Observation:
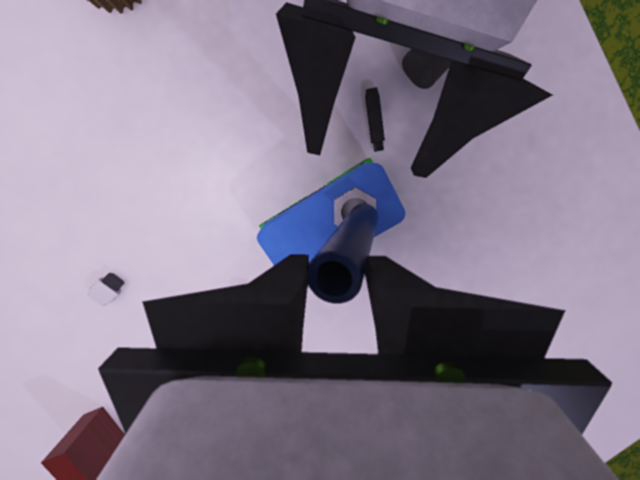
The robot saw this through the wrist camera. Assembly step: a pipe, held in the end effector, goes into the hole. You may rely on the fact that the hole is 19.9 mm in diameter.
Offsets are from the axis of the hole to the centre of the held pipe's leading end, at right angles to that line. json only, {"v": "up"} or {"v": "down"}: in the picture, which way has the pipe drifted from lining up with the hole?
{"v": "down"}
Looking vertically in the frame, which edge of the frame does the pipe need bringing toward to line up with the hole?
The top edge
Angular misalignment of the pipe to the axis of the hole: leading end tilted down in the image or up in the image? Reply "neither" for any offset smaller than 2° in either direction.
neither
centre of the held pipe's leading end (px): (363, 217)
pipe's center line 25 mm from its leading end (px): (359, 226)
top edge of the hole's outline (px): (355, 197)
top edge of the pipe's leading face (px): (364, 203)
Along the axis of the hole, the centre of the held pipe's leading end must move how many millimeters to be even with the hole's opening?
Unclear from nearly end-on: about 0 to 16 mm. A side view would settle it.
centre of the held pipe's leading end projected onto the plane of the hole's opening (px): (362, 216)
